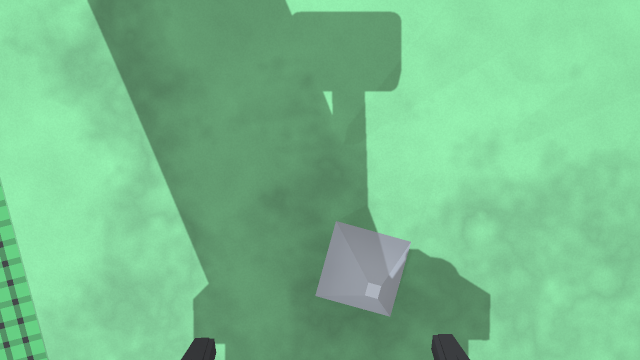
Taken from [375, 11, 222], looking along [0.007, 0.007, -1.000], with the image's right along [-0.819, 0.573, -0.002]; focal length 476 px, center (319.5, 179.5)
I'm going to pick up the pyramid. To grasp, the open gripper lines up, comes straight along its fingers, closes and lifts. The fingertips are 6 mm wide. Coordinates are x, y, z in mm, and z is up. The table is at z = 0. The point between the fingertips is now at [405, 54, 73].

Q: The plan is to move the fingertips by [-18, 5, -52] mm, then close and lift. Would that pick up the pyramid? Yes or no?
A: Yes
